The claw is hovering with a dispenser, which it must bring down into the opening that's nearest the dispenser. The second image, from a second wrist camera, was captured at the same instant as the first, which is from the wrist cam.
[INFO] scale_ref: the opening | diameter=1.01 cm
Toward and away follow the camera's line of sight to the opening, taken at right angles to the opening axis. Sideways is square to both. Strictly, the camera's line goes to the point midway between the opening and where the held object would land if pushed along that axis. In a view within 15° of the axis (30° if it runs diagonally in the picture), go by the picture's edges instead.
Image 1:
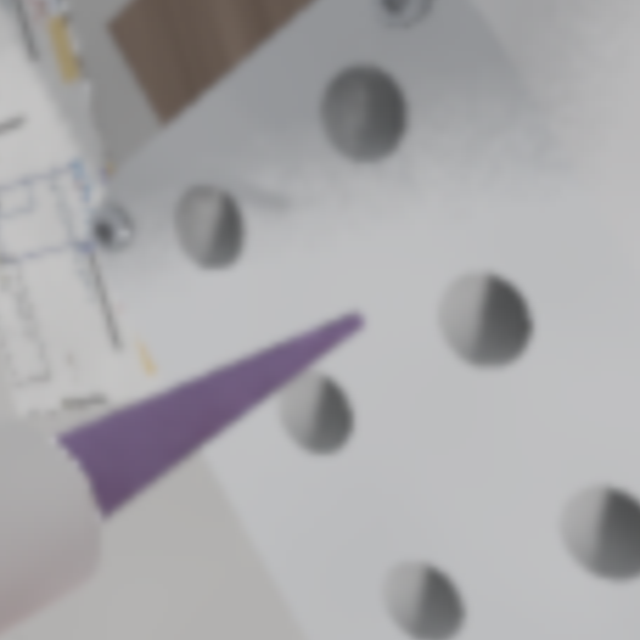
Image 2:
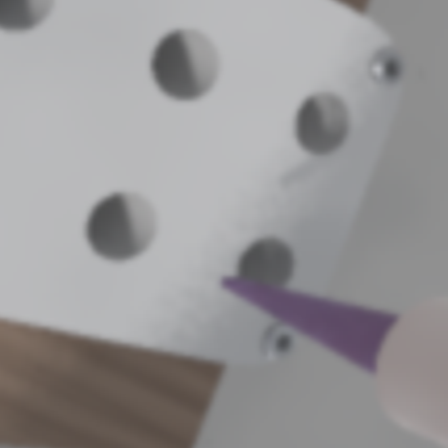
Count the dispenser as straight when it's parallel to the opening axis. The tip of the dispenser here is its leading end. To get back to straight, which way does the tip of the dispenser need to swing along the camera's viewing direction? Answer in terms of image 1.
Away from the camera

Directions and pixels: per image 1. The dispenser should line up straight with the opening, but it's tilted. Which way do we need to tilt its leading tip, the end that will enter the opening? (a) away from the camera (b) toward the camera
a

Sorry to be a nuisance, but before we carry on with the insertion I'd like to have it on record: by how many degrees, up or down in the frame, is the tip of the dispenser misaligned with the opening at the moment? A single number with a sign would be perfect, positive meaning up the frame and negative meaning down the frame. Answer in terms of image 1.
+3°

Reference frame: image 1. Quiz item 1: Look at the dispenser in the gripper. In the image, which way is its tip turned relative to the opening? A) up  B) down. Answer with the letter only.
A

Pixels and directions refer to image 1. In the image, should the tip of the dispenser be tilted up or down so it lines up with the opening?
down

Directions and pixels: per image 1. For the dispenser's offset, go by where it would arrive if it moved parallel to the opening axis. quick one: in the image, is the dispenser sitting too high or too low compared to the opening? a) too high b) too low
a

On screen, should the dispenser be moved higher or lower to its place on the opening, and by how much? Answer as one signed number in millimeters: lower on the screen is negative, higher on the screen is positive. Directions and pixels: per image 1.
-5.4 mm

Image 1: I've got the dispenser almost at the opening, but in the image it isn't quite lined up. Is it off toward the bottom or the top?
top
